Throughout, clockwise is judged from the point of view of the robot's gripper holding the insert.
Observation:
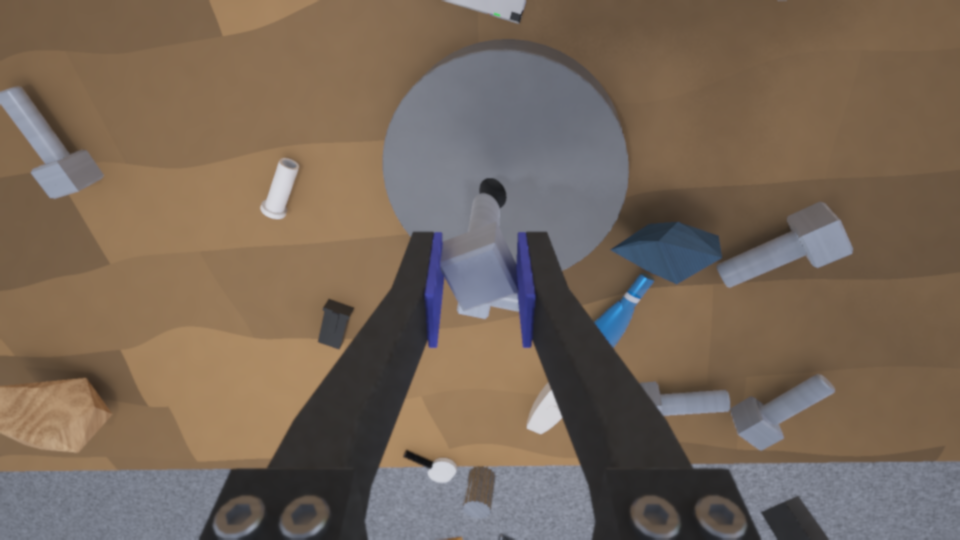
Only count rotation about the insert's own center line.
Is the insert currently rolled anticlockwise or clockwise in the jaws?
anticlockwise
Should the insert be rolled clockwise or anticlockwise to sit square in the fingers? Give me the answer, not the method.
clockwise
